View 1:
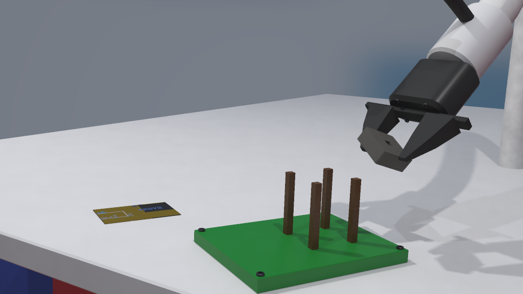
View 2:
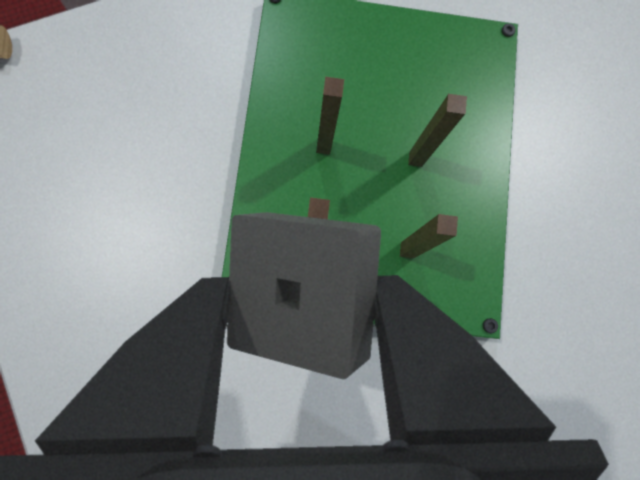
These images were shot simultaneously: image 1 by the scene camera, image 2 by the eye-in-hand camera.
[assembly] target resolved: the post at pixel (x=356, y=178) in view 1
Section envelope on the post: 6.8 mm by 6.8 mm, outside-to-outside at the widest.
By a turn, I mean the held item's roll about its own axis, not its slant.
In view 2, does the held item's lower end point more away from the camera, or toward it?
Away
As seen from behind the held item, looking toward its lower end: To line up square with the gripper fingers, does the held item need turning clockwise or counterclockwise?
Counterclockwise
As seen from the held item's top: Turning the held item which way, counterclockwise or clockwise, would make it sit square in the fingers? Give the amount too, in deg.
Counterclockwise, 4.5°
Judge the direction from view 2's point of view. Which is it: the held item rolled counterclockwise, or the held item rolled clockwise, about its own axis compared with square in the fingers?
Clockwise
